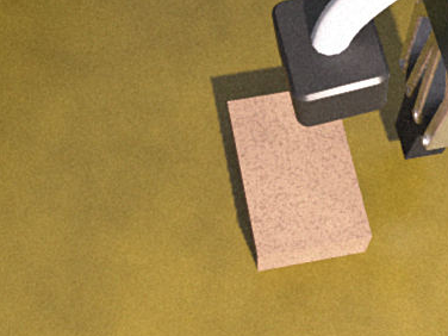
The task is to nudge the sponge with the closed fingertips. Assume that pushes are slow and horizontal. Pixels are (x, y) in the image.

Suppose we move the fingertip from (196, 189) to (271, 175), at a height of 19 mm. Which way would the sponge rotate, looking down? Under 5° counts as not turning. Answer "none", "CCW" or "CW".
none
